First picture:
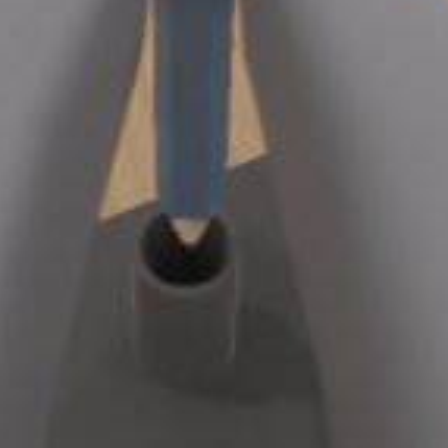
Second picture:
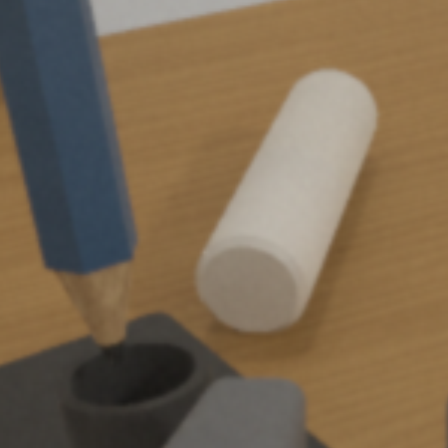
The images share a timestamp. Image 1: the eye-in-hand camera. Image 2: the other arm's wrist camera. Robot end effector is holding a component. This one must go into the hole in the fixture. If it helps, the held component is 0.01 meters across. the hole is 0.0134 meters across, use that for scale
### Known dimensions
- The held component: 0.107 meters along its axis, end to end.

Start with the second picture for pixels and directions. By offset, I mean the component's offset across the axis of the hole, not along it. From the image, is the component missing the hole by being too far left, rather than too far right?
Yes

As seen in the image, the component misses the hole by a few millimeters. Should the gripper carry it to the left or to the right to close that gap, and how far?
To the right, 1.5 mm
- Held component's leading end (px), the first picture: [189, 247]
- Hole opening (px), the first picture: [185, 245]
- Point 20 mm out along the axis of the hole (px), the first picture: [186, 159]
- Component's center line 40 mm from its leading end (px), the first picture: [192, 57]
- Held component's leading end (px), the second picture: [116, 364]
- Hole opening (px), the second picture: [132, 373]
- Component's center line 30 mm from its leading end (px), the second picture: [55, 86]
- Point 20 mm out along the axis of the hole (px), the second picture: [94, 197]
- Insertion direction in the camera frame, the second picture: [0.10, 0.87, 0.49]
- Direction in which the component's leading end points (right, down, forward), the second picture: [0.09, 0.87, 0.49]
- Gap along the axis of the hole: 1.7 mm
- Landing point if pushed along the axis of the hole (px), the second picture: [119, 378]
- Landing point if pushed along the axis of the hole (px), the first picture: [189, 253]
